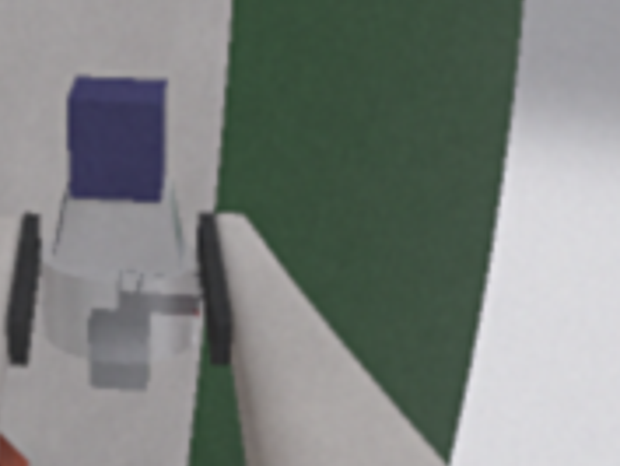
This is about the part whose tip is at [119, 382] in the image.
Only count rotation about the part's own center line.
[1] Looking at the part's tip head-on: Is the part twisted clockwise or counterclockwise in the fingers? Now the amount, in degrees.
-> counterclockwise, 7 degrees
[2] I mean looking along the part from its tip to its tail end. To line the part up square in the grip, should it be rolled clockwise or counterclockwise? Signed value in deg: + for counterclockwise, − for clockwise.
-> -7
